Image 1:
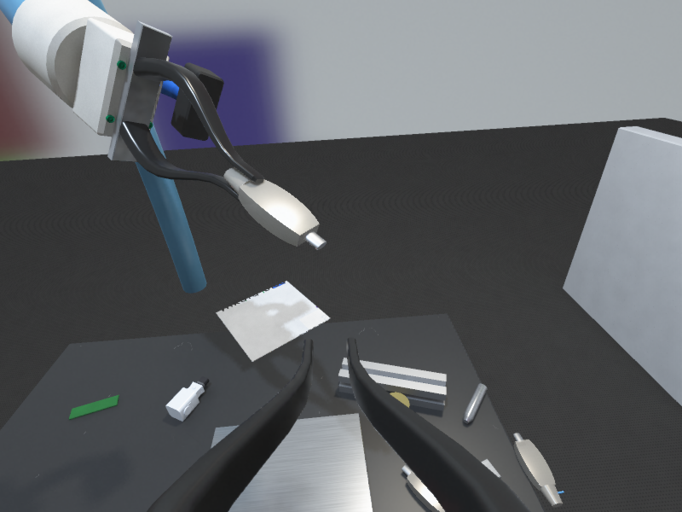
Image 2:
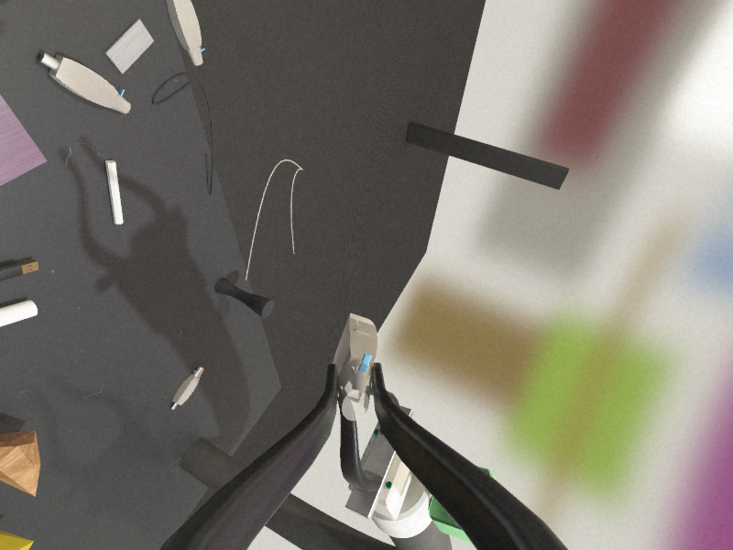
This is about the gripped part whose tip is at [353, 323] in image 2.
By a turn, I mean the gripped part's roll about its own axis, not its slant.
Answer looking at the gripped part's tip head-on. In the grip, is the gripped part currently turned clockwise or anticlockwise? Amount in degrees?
Anticlockwise, 21.0 degrees
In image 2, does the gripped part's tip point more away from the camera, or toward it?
Away
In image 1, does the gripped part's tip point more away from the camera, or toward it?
Toward
